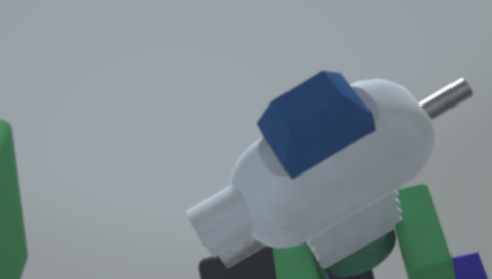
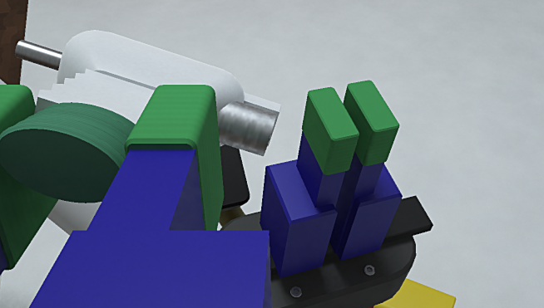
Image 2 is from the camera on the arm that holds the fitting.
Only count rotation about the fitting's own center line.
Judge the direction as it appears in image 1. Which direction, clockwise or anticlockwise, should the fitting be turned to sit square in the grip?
Clockwise
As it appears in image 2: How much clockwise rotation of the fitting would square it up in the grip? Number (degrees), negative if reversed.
-18.6
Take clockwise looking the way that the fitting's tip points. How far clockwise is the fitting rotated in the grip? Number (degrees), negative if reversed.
18.6
